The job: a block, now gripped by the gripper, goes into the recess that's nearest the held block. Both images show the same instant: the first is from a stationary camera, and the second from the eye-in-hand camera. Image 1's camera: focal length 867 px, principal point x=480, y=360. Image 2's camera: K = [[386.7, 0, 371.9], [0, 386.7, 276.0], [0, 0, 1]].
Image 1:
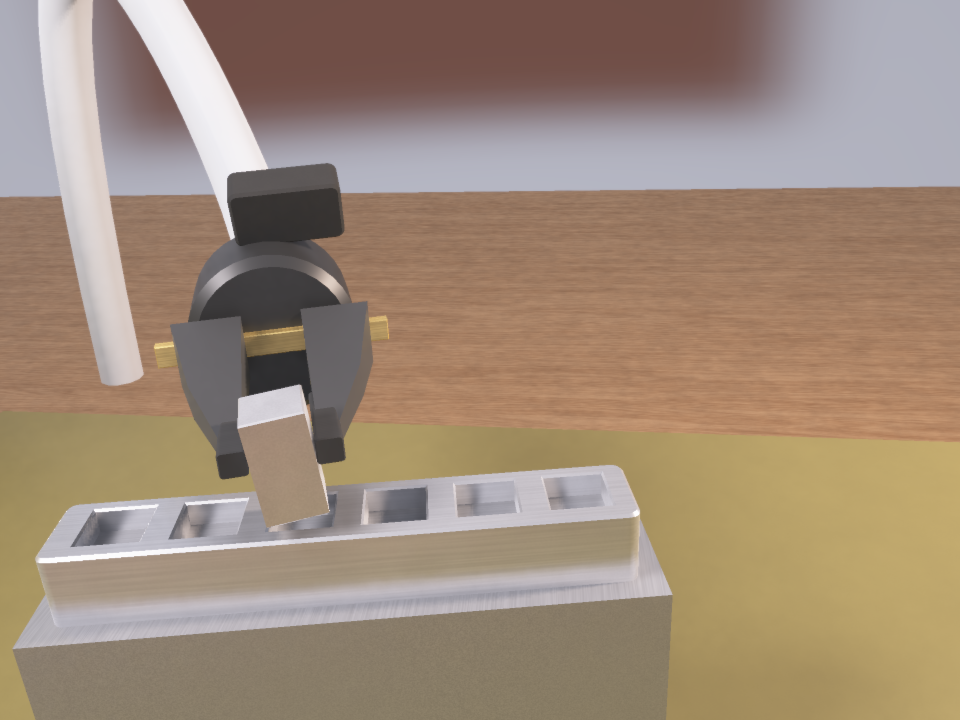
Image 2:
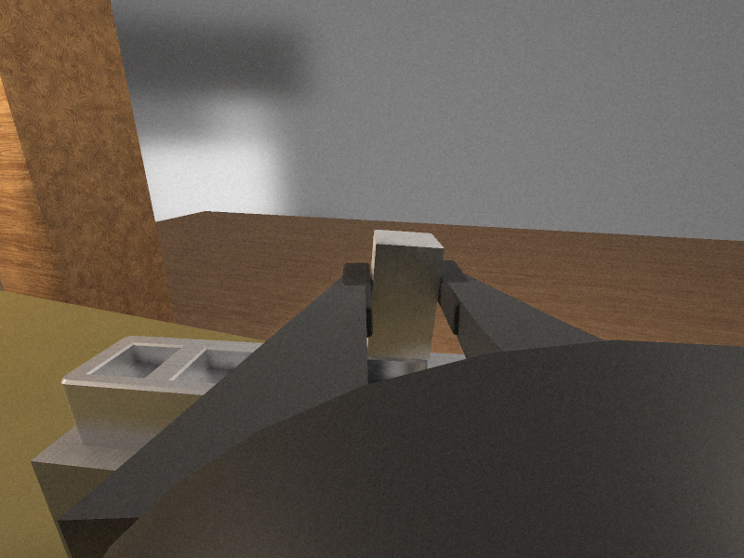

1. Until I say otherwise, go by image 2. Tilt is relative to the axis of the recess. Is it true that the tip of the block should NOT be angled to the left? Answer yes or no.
yes
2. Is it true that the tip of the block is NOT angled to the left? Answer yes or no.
no
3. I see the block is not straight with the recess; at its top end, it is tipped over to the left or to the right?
It is tipped to the right.
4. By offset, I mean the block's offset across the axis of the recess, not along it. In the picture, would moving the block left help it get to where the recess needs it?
Yes
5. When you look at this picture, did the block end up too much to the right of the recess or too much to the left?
right
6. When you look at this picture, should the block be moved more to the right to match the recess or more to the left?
left
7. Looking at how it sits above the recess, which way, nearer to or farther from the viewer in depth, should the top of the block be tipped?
Toward the viewer
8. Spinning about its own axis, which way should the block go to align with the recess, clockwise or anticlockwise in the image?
It should go clockwise.
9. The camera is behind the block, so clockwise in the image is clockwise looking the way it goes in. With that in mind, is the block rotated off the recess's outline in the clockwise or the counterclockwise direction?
It's rotated off in the counterclockwise direction.
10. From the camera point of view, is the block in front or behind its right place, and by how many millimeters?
Behind, 8.7 mm
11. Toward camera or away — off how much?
8.7 mm away from the camera.
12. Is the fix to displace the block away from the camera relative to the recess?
No
